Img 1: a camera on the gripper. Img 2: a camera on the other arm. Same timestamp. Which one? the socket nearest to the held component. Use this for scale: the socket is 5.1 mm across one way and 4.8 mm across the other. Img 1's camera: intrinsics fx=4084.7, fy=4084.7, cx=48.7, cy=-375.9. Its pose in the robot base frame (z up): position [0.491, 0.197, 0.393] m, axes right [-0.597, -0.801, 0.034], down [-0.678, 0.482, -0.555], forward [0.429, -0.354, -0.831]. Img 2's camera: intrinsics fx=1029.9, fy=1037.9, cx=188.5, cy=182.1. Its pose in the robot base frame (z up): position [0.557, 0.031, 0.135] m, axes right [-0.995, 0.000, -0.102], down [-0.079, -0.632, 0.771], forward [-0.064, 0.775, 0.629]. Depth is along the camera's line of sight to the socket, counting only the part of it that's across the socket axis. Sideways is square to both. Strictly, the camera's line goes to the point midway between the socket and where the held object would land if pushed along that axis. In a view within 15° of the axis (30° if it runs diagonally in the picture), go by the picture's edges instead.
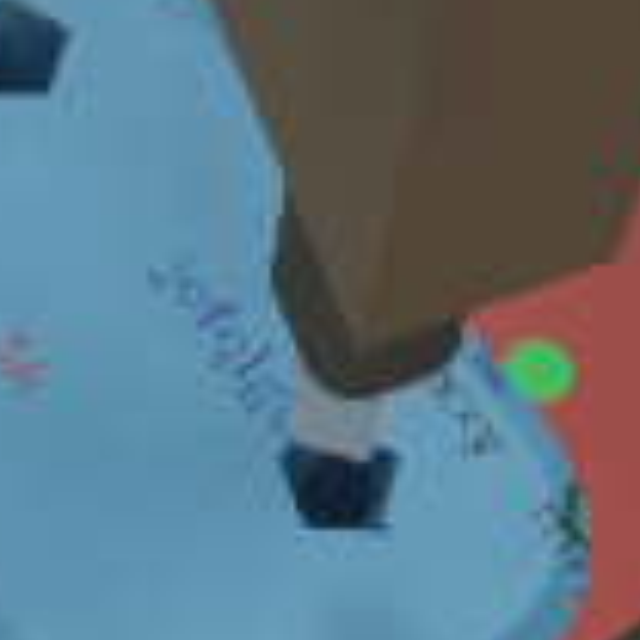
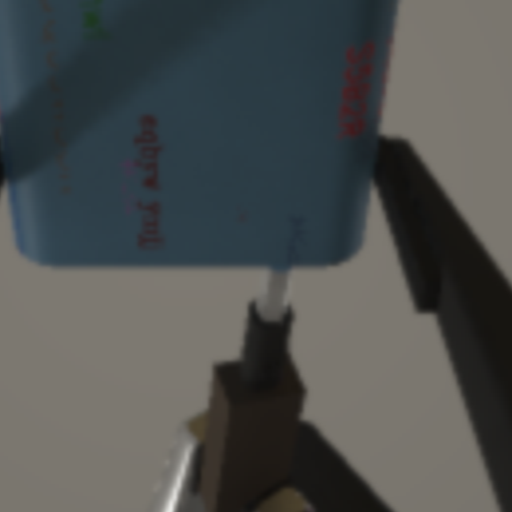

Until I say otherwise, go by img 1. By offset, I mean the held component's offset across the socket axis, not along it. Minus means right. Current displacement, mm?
1 mm
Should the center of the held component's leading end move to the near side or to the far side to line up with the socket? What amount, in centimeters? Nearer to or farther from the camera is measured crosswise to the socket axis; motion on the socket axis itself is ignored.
0.1 cm to the near side
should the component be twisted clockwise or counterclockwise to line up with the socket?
counterclockwise
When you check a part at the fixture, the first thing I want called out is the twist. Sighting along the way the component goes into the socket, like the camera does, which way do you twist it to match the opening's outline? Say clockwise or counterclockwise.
counterclockwise
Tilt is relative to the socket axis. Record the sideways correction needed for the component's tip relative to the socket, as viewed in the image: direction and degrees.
Left, 4°
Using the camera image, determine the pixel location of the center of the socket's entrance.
[339, 476]
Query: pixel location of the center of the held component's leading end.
[341, 406]
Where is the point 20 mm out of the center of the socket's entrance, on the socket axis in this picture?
[420, 313]
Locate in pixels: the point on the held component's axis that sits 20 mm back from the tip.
[383, 218]
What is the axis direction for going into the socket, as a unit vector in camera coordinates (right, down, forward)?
[-0.08, 0.48, 0.87]
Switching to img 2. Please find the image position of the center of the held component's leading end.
[279, 261]
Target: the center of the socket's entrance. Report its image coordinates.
[290, 233]
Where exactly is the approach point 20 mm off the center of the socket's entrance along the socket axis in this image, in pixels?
[282, 325]
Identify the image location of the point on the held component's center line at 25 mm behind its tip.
[262, 363]
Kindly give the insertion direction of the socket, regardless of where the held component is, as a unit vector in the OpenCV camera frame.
[0.00, -0.77, -0.64]
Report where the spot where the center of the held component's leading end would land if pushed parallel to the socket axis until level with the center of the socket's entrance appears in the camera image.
[281, 233]
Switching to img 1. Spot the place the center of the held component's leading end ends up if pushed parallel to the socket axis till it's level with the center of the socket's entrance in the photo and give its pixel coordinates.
[320, 451]
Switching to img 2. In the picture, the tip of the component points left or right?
right
